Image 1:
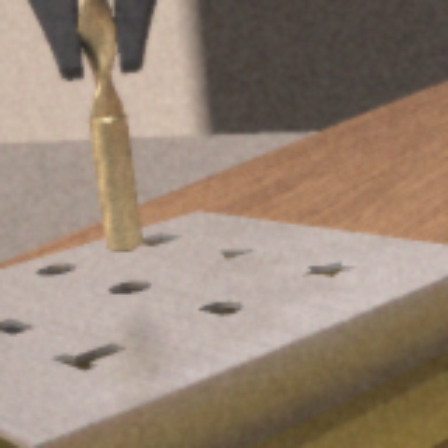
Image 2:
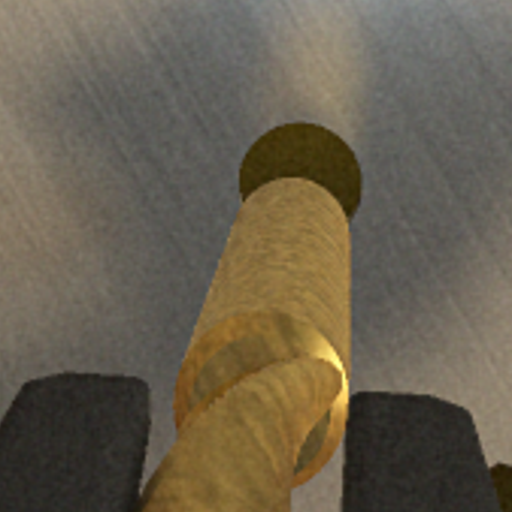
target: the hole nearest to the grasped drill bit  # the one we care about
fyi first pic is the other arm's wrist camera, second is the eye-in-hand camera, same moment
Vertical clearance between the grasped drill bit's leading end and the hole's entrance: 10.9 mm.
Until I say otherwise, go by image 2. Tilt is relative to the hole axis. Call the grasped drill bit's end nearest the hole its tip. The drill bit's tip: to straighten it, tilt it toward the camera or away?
Toward, by 5°.
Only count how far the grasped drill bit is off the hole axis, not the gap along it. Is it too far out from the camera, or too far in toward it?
Too far out from the camera, 0.8 mm.
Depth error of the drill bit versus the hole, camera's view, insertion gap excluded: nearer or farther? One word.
farther
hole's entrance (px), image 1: [130, 287]
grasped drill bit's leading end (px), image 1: [125, 247]
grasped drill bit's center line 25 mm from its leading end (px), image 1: [112, 157]
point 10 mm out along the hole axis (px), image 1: [124, 251]
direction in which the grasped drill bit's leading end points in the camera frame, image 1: [0.07, 0.94, 0.33]
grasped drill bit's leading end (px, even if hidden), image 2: [291, 235]
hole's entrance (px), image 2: [299, 185]
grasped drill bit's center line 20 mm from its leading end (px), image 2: [277, 312]
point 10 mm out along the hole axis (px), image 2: [294, 222]
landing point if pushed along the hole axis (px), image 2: [297, 193]
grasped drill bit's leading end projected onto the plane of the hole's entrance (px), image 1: [130, 286]
